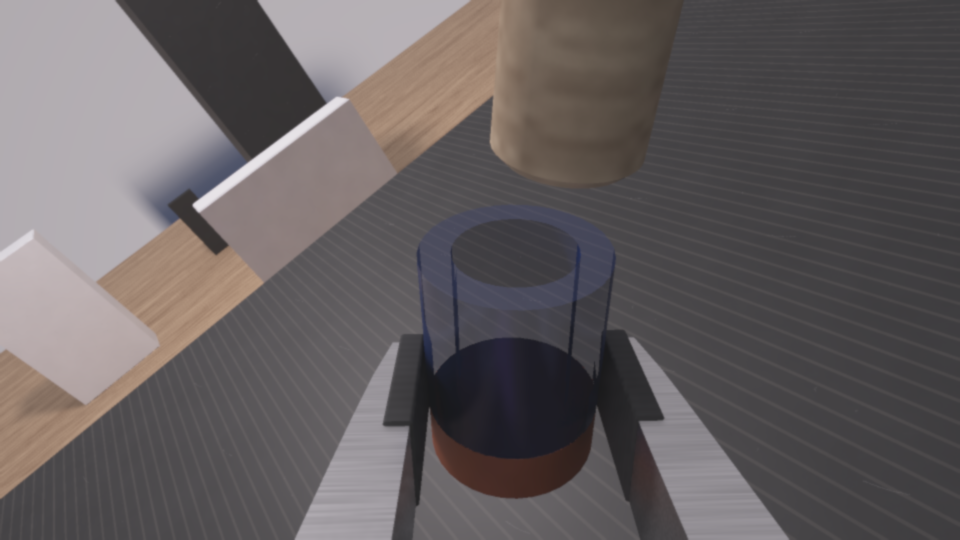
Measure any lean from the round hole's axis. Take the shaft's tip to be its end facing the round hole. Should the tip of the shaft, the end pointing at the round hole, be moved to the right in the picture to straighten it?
Yes
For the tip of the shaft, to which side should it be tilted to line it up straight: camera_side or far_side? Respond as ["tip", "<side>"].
["tip", "camera_side"]
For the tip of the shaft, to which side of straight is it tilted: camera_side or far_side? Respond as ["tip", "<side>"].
["tip", "far_side"]
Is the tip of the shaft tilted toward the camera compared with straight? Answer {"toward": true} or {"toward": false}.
{"toward": false}
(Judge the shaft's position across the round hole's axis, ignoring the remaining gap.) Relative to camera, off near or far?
Near
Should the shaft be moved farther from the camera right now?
Yes
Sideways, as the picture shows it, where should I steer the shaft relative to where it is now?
Further left
